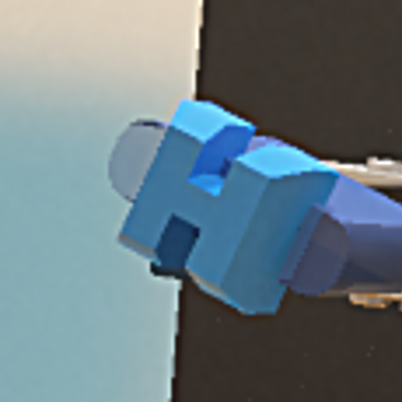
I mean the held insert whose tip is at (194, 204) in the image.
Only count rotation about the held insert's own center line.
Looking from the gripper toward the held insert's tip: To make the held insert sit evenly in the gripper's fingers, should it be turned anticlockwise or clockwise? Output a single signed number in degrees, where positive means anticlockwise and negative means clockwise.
-19.5
